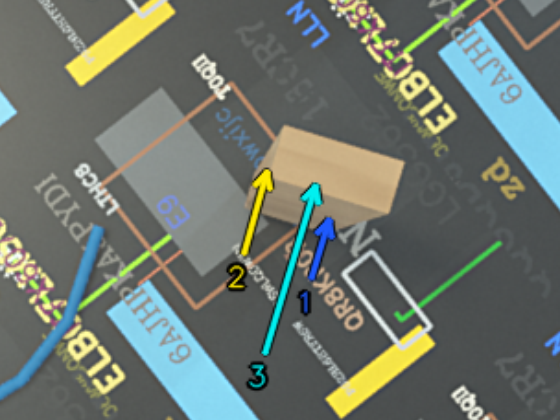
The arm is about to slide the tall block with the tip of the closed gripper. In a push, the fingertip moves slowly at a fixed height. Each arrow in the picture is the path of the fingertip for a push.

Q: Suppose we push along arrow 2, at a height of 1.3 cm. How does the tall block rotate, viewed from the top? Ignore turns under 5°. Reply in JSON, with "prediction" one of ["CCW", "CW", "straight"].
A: {"prediction": "CW"}
